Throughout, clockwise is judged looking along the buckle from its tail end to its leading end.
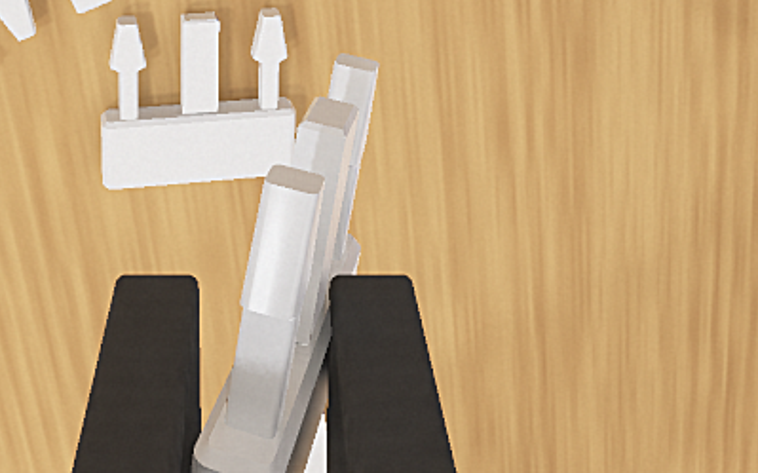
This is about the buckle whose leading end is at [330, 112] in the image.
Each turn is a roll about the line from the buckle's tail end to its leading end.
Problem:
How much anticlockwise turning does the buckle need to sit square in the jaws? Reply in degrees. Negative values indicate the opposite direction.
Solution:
-14
